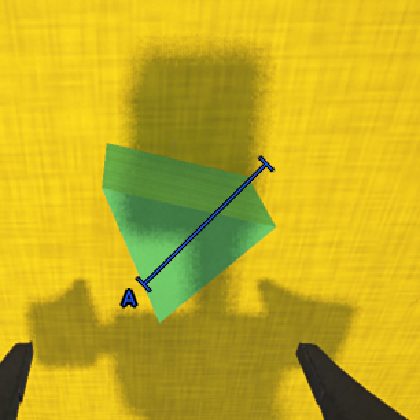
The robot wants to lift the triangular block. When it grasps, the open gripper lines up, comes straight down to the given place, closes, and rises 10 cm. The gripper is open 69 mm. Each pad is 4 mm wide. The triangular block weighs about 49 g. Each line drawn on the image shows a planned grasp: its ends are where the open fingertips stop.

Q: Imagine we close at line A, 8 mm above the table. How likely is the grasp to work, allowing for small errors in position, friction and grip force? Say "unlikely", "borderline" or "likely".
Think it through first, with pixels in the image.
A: Open fingertips: [143, 284] and [266, 163]
Way in: clear.
The fingers overlap it by 34 mm from their tips.
Width at the pads: 52 mm
Once gripped, the pads press on it about 10° from head-on.
Weight: about 49 g
Center of mass: [173, 221], 16 mm horizontally from the middle of where it's gripped
The pads can hold that.
Answer: likely
